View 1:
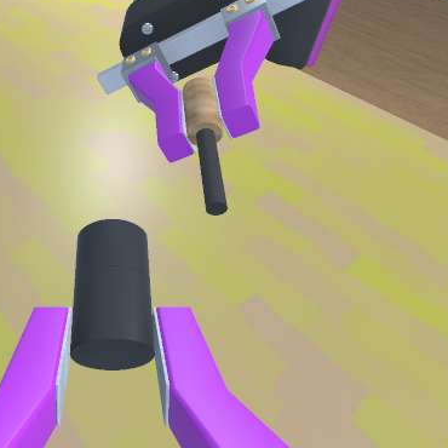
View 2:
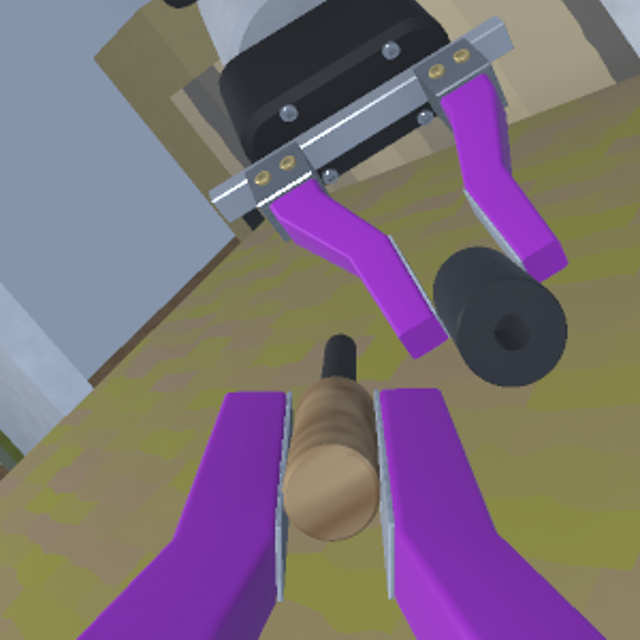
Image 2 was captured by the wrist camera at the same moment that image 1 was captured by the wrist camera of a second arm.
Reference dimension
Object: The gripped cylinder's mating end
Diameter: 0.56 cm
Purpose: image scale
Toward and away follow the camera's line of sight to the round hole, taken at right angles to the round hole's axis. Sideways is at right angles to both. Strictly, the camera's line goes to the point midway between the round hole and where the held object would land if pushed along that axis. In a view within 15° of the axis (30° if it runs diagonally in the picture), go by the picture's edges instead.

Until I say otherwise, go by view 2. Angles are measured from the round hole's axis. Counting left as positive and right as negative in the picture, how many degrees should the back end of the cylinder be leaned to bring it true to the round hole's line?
-2.3°
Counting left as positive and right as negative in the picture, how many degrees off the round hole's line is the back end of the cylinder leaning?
2.3°
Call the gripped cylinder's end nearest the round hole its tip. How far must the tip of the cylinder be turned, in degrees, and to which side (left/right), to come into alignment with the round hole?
2.3 degrees, left
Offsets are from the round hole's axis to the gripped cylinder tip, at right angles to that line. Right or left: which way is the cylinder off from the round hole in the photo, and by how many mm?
Left, 29 mm
